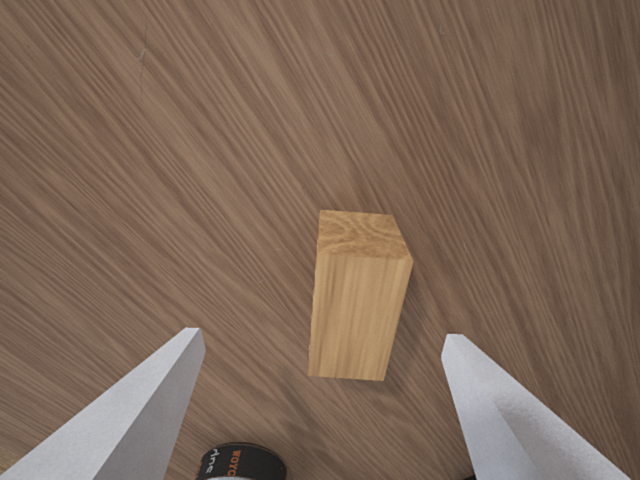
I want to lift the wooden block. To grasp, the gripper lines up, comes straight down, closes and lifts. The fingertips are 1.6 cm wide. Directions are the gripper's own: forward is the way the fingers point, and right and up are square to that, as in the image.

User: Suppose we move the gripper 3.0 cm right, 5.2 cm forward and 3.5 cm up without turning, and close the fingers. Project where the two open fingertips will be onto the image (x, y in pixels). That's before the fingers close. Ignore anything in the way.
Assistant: (282, 221) and (482, 225)

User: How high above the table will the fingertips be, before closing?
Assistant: 1.5 cm

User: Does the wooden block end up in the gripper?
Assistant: Yes.

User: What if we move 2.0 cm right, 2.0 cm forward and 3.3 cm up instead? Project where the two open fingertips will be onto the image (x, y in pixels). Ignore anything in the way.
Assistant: (250, 254) and (488, 259)

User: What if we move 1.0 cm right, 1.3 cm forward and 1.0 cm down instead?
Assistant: (235, 334) and (452, 339)

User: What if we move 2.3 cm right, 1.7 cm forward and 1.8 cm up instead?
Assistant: (257, 285) and (489, 290)

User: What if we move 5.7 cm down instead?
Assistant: (220, 417) and (423, 423)
